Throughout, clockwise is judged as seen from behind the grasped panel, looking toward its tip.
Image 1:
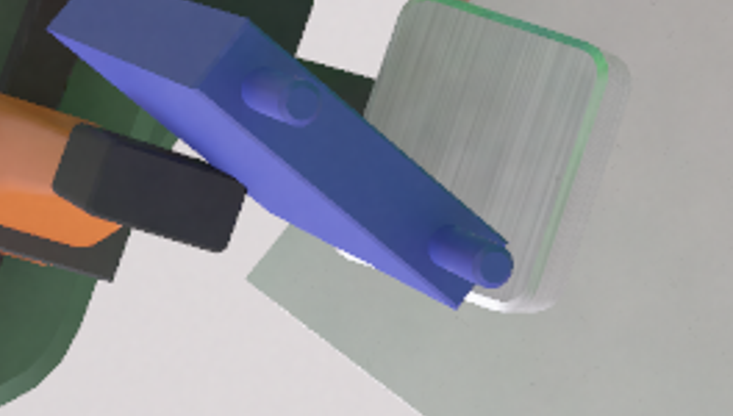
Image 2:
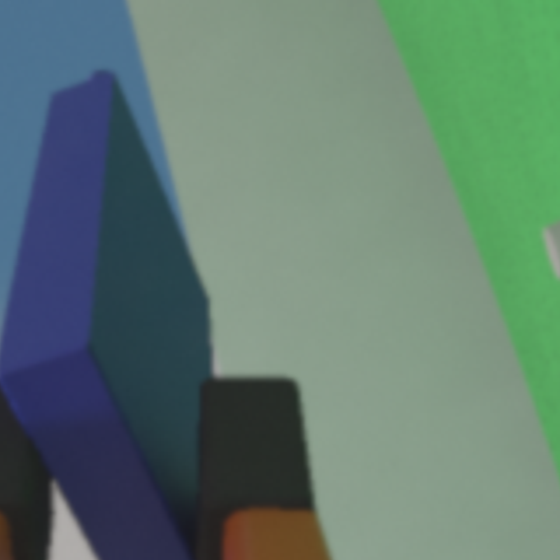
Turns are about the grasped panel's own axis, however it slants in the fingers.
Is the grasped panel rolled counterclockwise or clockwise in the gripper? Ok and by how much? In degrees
counterclockwise, 21°
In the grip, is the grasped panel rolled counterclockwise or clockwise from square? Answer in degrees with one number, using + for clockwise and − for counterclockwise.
-21
